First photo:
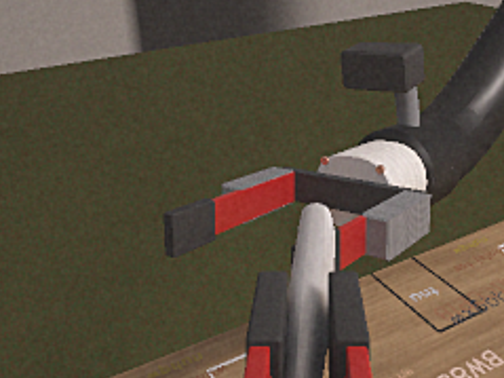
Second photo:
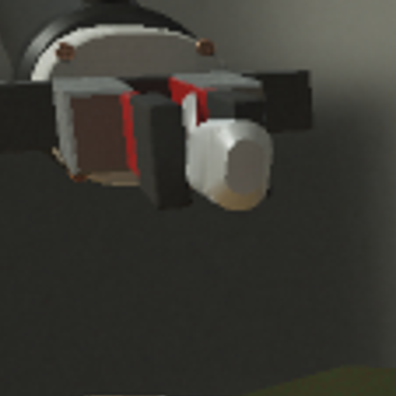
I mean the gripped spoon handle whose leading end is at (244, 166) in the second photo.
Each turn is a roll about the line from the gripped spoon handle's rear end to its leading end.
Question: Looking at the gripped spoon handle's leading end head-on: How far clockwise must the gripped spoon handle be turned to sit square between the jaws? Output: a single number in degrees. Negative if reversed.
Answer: -13
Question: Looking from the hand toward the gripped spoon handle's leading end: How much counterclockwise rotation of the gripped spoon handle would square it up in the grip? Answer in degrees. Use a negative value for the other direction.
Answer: -13
